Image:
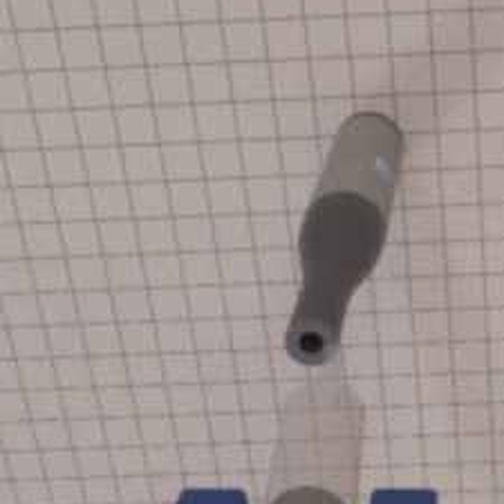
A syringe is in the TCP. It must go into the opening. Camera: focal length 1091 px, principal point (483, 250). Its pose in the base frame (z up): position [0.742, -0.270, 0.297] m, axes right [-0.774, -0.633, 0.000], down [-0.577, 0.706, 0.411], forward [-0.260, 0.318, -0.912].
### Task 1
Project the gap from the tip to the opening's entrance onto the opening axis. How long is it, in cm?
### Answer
0.53 cm
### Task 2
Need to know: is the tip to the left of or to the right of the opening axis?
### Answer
Right
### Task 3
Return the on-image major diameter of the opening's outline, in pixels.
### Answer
26
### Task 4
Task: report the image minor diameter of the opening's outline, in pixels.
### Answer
22
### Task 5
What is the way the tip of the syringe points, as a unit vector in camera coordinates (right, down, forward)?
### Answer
[-0.05, -0.41, 0.91]
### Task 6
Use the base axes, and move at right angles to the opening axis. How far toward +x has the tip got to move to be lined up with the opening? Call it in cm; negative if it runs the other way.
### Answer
0.30
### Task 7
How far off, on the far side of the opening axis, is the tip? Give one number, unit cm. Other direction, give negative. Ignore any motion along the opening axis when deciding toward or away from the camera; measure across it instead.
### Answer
-0.27
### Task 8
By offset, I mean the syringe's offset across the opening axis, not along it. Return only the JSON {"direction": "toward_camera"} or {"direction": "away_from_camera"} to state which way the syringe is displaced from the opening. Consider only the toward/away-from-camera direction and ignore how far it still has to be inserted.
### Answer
{"direction": "toward_camera"}
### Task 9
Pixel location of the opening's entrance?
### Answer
(310, 343)
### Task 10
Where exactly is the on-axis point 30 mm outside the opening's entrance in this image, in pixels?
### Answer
(284, 432)
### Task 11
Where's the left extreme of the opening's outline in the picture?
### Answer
(298, 339)
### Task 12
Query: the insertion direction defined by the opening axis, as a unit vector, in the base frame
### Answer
[0.00, 0.00, -1.00]
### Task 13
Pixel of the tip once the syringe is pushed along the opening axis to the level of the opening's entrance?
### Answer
(337, 336)
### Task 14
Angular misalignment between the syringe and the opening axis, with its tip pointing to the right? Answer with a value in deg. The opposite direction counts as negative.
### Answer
-2.9
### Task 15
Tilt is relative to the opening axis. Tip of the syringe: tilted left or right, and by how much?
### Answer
Left by 2.9°
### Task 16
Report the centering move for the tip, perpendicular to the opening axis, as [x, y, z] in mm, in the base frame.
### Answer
[3.0, 4.2, 0.0]
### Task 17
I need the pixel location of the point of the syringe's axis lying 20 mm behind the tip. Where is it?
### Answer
(324, 409)
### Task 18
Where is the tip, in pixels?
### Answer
(333, 350)
